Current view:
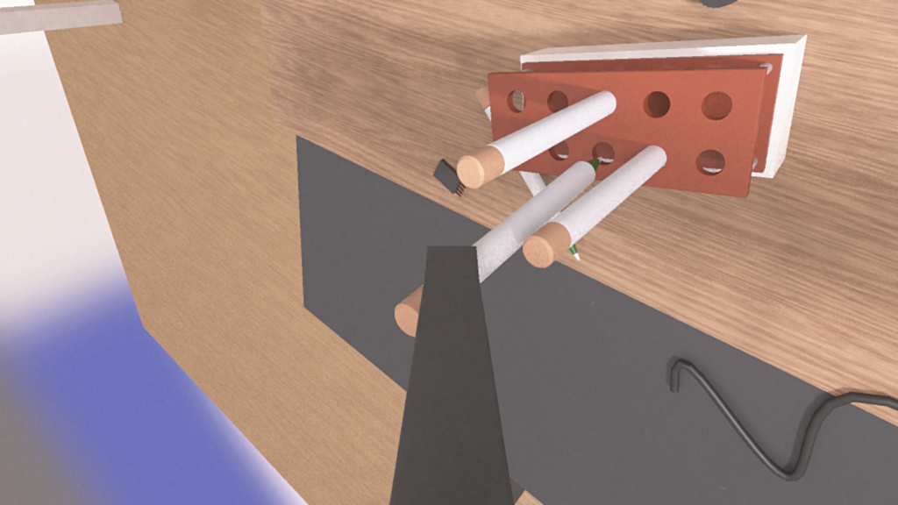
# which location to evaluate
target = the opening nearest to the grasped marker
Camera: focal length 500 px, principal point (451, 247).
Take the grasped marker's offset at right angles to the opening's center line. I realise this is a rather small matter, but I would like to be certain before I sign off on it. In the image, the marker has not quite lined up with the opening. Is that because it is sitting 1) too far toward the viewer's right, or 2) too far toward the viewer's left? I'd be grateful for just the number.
1

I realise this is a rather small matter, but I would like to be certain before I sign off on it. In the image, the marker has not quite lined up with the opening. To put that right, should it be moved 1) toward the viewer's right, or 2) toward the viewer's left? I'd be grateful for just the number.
2

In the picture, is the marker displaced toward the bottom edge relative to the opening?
No

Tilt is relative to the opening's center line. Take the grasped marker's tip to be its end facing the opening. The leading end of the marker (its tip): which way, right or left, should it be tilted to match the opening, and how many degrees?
Right, 2°

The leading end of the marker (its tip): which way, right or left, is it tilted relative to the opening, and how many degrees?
Left, 2°

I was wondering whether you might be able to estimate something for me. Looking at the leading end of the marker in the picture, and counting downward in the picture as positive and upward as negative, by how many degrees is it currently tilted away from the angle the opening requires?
-2°

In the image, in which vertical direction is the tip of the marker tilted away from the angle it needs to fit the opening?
Up
